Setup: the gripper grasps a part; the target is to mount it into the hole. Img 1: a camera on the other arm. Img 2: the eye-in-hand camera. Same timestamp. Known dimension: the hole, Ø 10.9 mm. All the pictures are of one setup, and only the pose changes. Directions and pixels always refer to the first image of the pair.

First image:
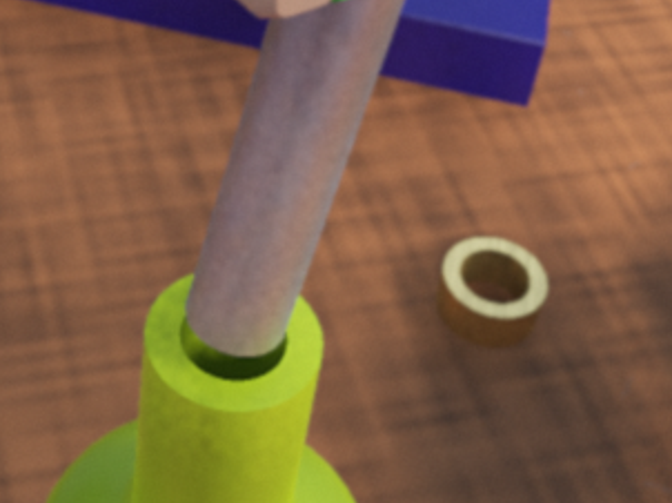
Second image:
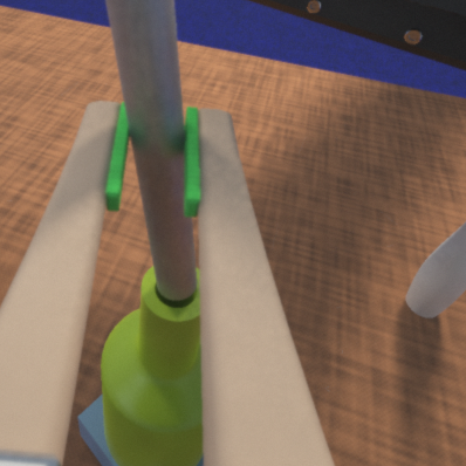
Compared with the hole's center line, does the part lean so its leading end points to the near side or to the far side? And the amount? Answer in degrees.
6° to the near side
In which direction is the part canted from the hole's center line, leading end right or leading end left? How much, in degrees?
7° left
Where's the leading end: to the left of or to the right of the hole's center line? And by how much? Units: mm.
0 mm
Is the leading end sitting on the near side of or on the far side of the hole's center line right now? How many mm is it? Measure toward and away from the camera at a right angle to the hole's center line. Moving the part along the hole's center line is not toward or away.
0 mm
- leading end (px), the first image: (235, 316)
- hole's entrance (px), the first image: (233, 336)

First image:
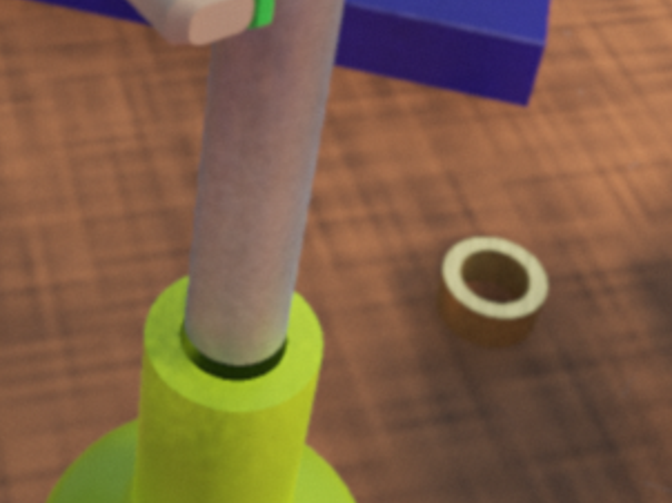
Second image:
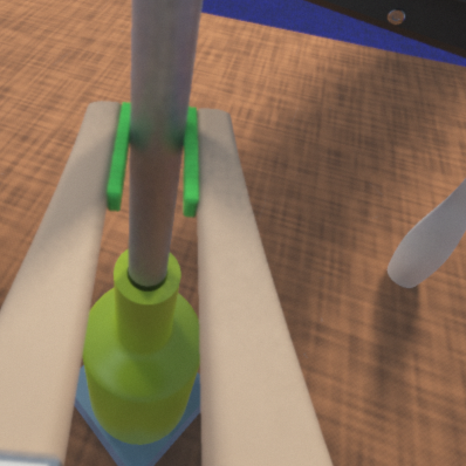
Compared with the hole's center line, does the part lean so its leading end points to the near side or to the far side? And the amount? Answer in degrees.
0°
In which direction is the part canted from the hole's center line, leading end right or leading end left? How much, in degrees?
0°
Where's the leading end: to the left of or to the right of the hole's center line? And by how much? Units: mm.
0 mm
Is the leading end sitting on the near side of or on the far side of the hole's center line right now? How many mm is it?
0 mm
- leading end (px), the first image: (235, 322)
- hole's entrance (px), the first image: (233, 336)

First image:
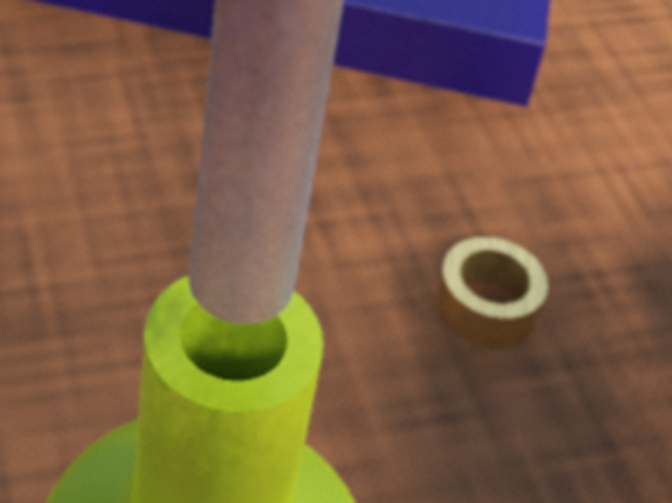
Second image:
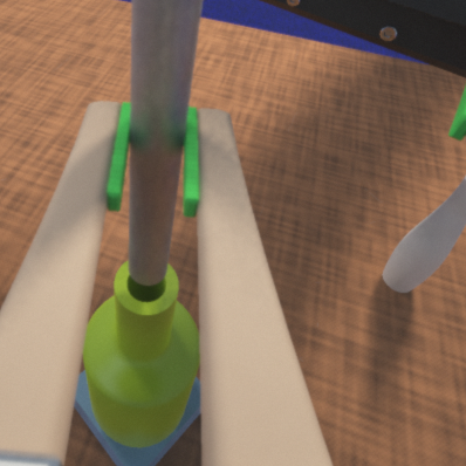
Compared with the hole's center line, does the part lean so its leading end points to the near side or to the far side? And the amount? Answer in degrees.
0°
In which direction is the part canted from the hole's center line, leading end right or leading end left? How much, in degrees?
0°
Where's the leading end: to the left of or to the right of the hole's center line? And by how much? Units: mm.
0 mm
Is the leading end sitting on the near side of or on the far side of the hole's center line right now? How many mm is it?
0 mm
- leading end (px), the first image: (241, 281)
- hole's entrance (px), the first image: (233, 336)

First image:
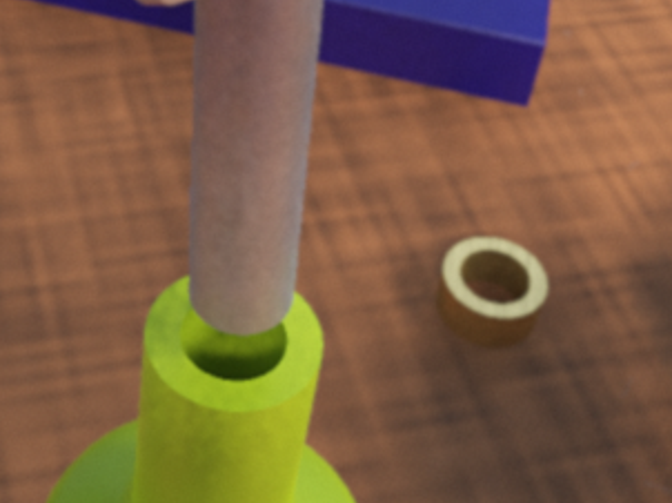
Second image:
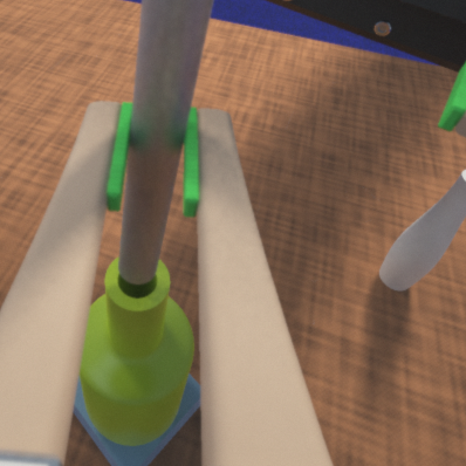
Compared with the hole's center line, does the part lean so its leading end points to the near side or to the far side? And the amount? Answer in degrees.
2° to the far side
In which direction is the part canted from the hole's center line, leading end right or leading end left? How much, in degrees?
3° right
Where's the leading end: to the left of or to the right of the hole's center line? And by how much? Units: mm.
0 mm
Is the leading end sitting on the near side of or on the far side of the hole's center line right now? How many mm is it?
0 mm
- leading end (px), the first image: (241, 291)
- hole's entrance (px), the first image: (233, 336)

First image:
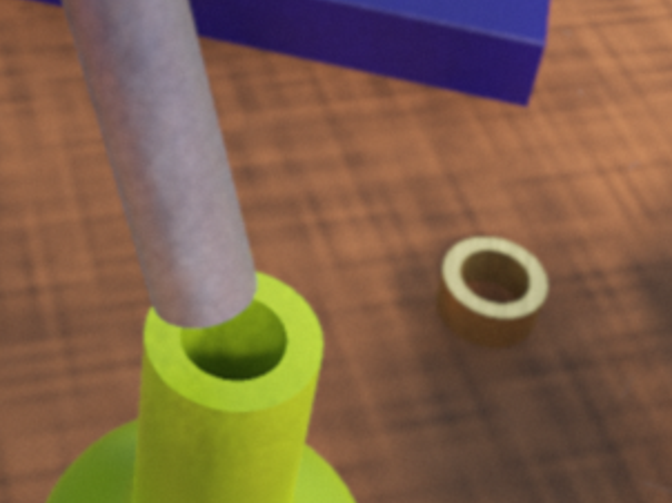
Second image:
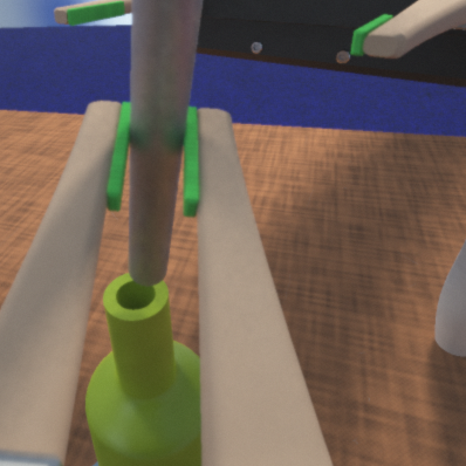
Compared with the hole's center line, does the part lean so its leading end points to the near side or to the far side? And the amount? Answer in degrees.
9° to the near side
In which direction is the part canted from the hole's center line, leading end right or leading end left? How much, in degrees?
17° right
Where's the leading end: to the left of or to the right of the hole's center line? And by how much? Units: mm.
3 mm left
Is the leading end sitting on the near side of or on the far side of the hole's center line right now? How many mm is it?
2 mm to the near side
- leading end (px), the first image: (204, 291)
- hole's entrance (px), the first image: (233, 336)
